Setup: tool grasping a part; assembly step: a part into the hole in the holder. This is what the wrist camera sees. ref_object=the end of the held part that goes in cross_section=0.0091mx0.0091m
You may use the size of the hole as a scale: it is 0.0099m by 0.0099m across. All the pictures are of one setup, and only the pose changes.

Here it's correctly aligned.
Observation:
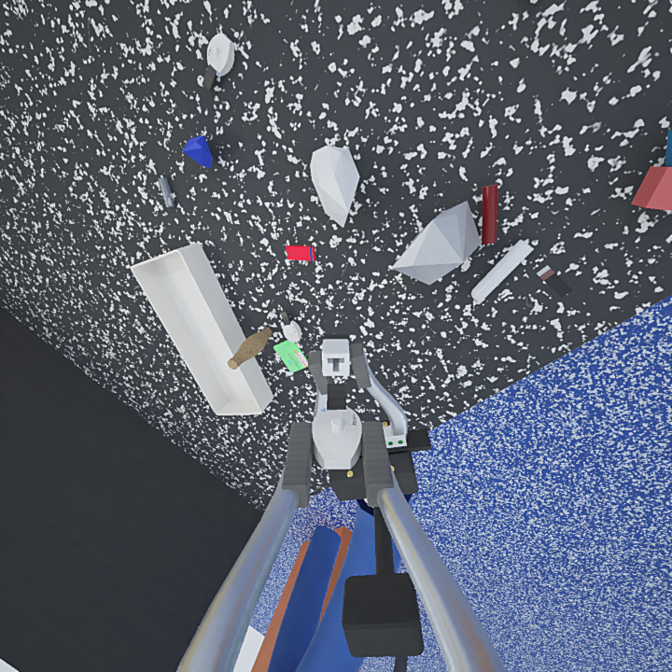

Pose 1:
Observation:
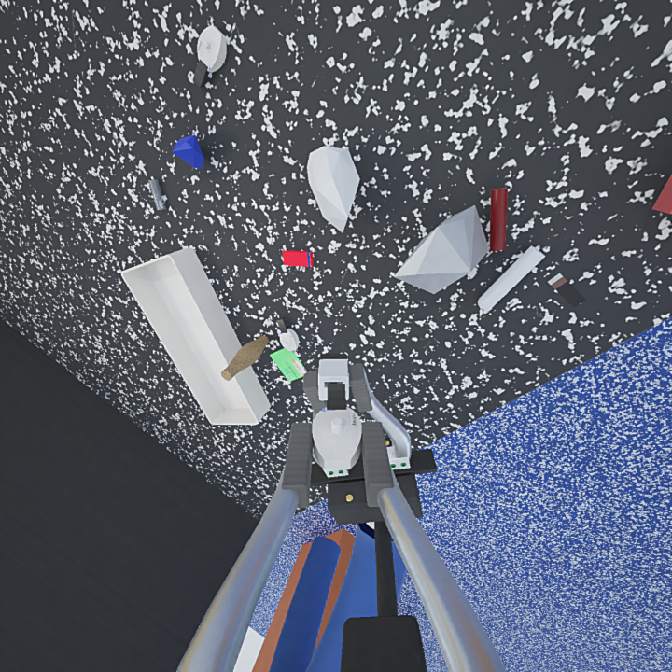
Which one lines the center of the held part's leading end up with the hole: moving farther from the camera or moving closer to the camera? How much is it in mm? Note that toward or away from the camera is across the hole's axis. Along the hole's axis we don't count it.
1.7 mm farther

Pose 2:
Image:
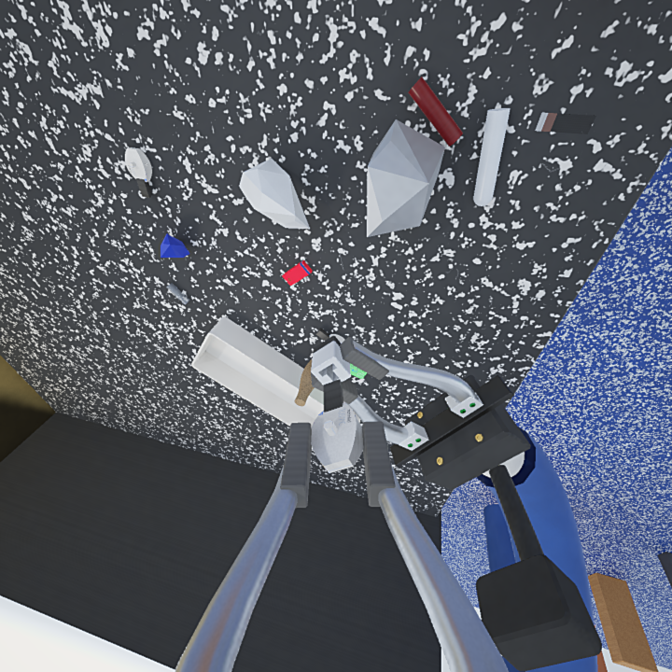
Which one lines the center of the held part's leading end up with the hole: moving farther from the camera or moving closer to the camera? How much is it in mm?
2.9 mm closer

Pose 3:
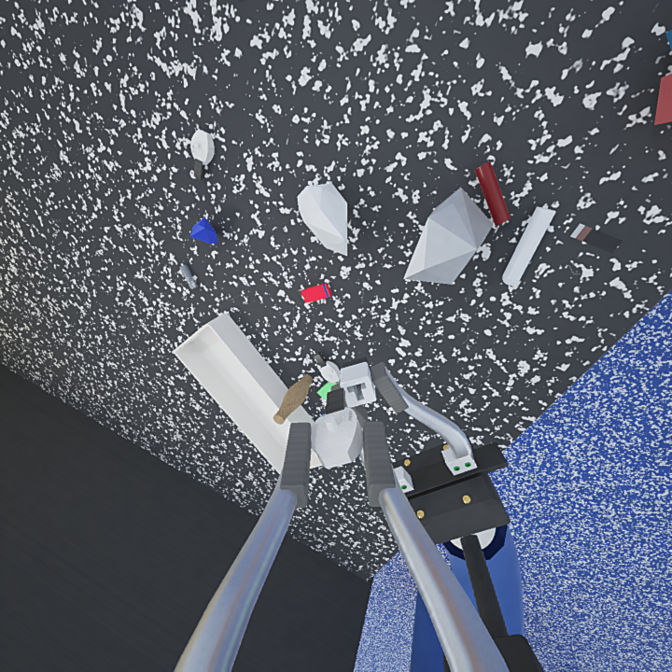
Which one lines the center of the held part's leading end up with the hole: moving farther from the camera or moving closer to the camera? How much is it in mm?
0.8 mm closer

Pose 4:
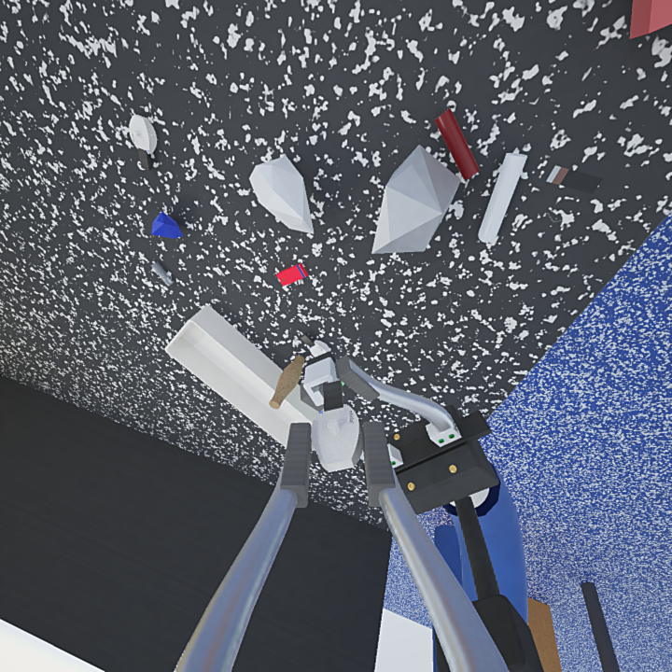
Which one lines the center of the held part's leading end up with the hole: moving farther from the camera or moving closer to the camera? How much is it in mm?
2.5 mm farther

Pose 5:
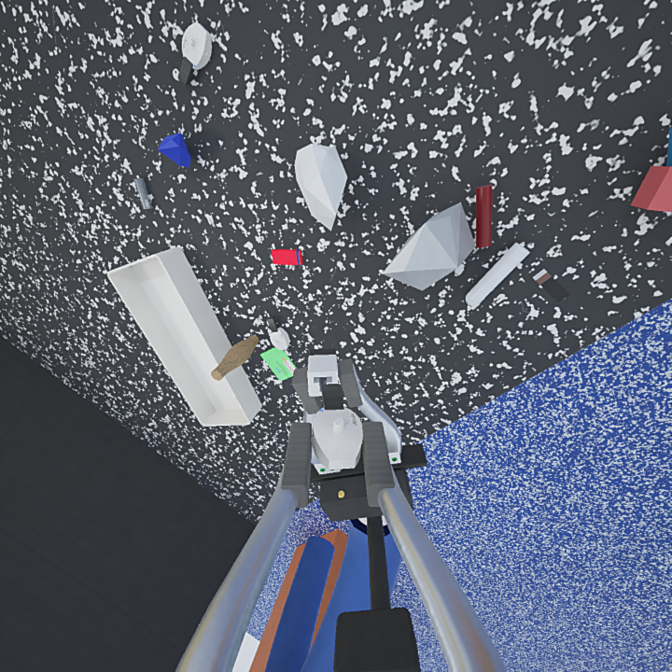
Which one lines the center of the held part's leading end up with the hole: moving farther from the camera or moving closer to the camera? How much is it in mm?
0.1 mm closer

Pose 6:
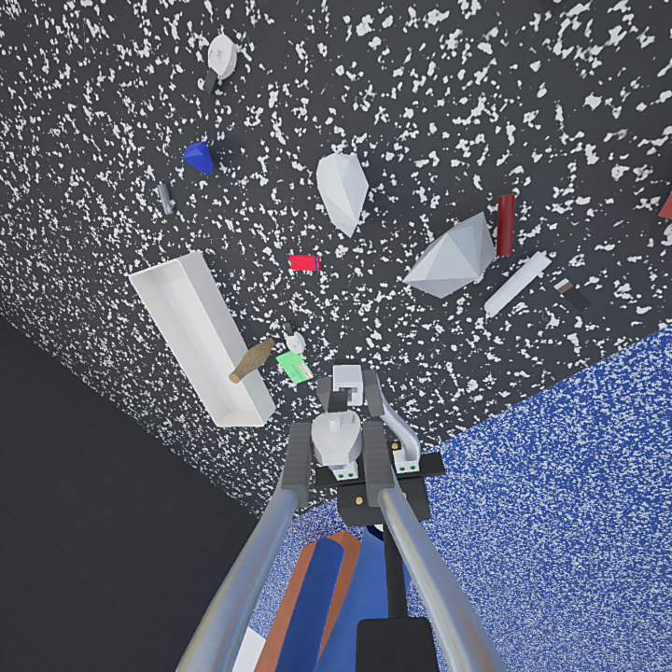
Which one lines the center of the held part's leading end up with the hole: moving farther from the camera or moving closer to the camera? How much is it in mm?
1.8 mm farther

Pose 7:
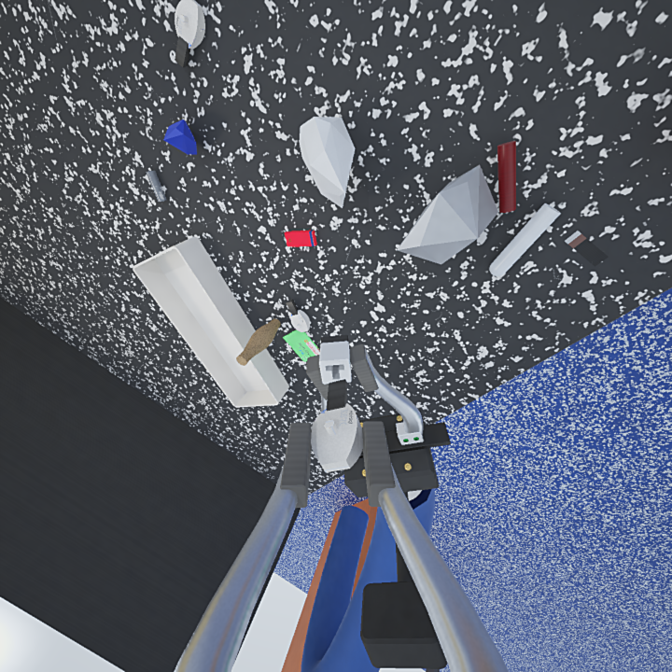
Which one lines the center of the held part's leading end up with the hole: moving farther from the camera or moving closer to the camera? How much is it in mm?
2.9 mm closer
